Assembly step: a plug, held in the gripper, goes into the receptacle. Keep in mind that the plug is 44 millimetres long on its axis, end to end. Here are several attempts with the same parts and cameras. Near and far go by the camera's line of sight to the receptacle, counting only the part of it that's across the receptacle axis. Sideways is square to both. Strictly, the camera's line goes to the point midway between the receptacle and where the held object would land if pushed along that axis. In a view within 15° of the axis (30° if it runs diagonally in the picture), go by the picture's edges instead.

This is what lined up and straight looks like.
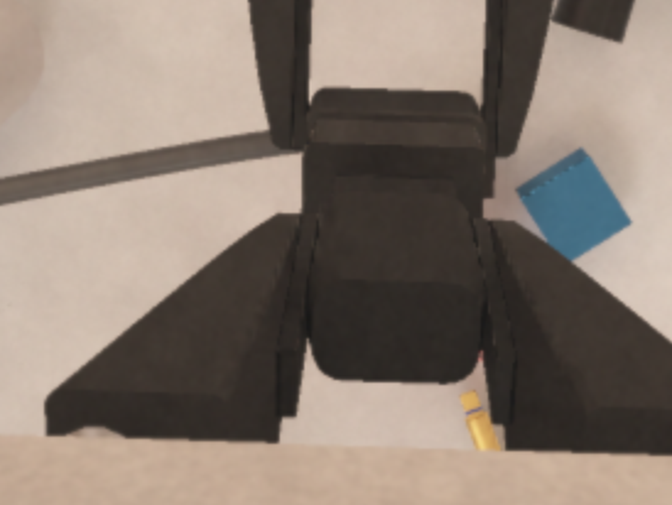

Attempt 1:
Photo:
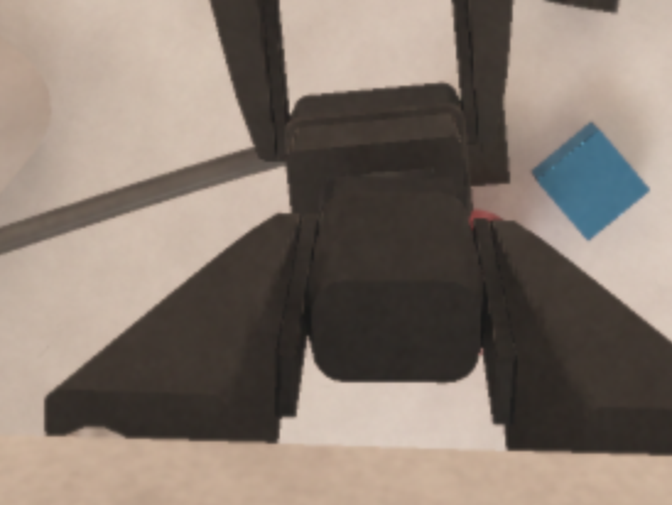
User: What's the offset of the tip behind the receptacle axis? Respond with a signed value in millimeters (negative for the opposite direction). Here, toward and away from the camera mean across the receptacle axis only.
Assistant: -0.2
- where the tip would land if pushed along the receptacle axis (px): (393, 198)
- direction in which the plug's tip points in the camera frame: [0.00, -0.15, 0.99]

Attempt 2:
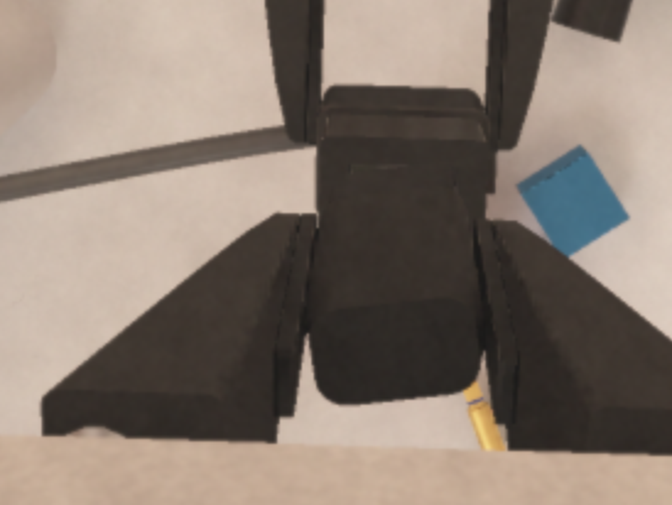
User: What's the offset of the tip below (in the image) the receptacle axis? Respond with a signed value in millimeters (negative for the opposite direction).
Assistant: -2.7
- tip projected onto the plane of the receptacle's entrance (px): (395, 172)
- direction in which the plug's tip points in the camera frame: [0.01, -0.23, 0.97]

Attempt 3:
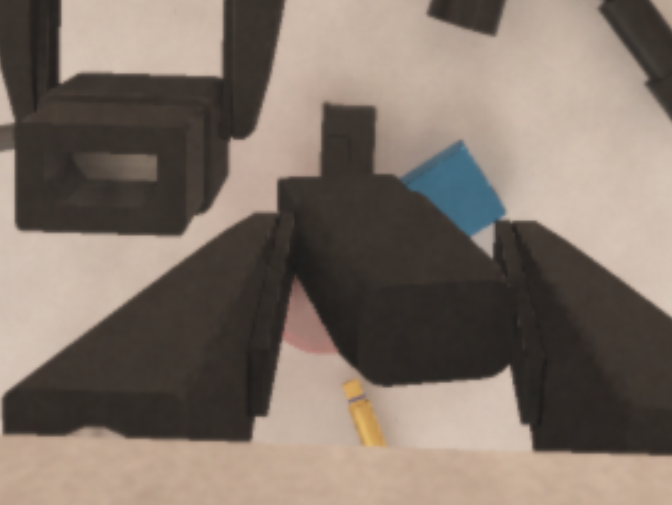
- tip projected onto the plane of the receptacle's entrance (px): (337, 186)
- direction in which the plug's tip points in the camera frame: [-0.26, -0.17, 0.95]

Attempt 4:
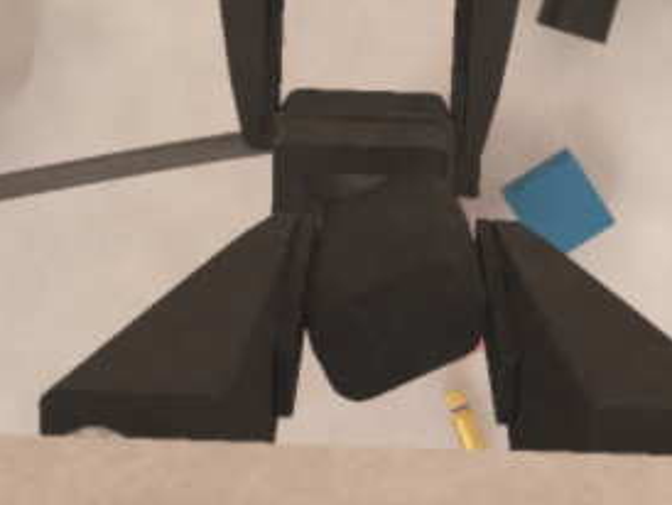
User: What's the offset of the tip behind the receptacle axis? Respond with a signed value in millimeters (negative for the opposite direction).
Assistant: -0.9
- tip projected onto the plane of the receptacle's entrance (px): (393, 195)
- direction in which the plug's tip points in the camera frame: [0.00, -0.15, 0.99]

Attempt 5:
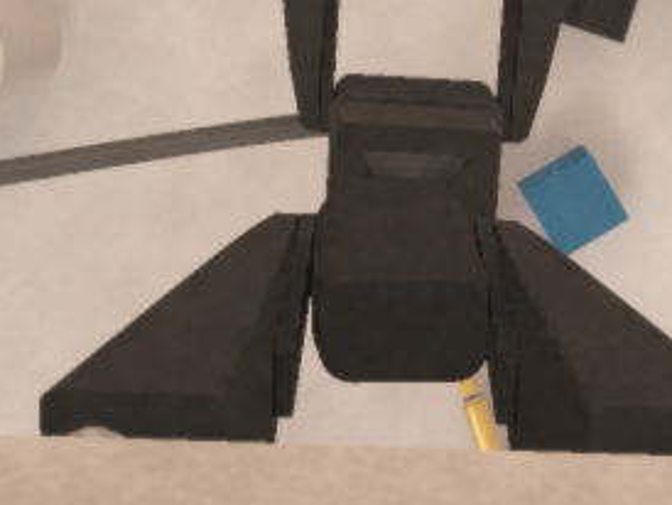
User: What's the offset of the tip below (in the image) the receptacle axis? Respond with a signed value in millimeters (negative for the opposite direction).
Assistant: 0.0
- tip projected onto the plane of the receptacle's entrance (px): (385, 179)
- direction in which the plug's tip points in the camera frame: [-0.04, -0.15, 0.99]
